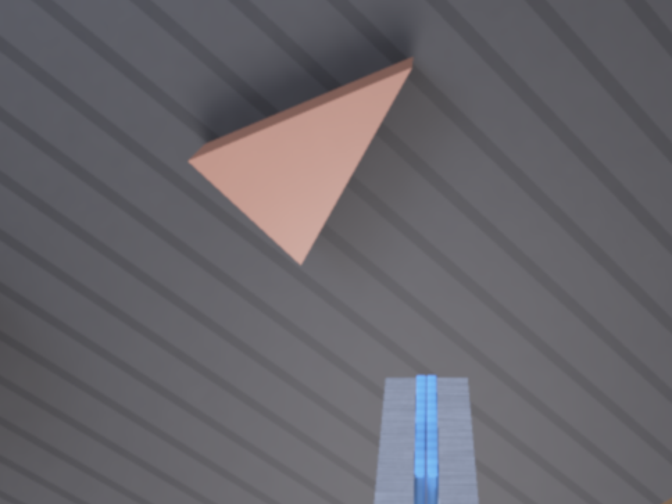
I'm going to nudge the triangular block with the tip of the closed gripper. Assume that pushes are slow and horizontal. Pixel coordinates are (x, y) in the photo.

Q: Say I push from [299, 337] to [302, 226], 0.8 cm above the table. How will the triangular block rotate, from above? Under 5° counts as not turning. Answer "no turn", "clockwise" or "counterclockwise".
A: no turn
